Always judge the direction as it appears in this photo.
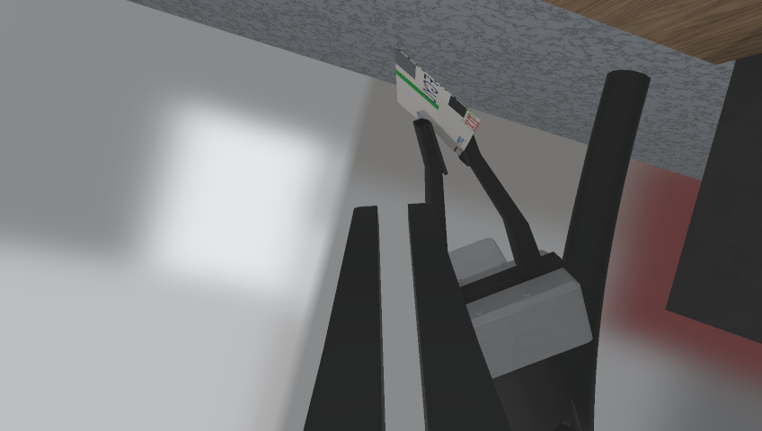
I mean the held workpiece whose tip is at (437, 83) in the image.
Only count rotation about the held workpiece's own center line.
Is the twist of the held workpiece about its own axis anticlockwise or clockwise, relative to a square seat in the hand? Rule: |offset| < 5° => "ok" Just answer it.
anticlockwise
